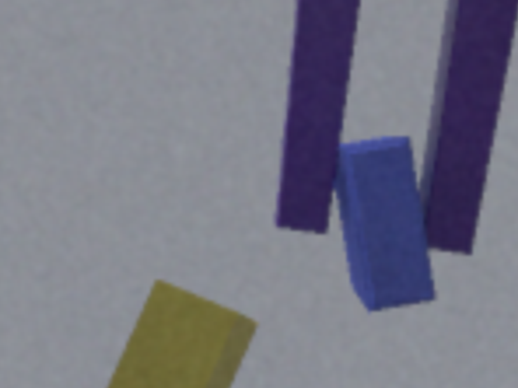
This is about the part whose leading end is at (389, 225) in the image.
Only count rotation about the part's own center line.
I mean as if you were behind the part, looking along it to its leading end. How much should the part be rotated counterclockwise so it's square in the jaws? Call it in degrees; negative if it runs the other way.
18
